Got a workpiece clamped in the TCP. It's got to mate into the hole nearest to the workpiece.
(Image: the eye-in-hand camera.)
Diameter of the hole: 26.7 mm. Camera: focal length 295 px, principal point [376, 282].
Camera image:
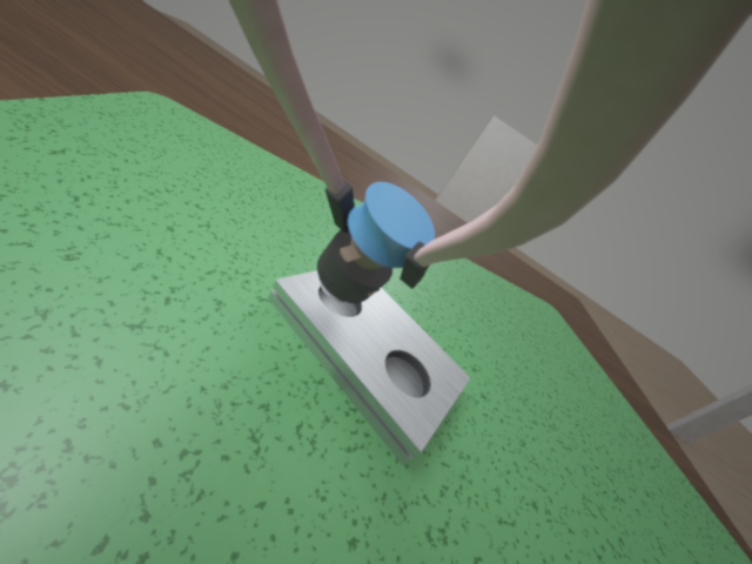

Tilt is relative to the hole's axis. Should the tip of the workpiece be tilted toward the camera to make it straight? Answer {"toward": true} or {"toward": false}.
{"toward": true}
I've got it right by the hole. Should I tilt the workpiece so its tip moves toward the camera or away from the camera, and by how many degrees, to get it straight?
Tip toward the camera, 15°
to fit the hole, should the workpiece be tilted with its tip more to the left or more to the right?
right
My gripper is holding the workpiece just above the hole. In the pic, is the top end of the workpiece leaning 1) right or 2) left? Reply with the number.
1
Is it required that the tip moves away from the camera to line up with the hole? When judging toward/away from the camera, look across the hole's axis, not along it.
Yes
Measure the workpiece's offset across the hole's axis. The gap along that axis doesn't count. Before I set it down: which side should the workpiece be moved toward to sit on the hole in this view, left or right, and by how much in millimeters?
Right, 5.2 millimeters
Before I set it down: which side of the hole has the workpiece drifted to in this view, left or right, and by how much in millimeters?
Left, 5.2 millimeters
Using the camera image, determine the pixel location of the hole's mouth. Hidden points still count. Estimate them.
[341, 298]
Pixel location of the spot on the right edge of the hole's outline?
[360, 310]
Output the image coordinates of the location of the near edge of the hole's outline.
[333, 311]
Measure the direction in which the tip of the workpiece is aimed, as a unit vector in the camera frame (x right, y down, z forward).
[-0.53, 0.49, 0.69]
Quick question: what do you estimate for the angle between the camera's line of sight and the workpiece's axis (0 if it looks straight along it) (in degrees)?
42
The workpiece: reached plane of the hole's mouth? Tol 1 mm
No
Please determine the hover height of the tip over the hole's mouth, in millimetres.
12.3
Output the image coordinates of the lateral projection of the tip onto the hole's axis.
[350, 283]
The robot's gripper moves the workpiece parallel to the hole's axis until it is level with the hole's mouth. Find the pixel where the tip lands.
[330, 297]
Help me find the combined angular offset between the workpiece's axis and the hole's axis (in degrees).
17
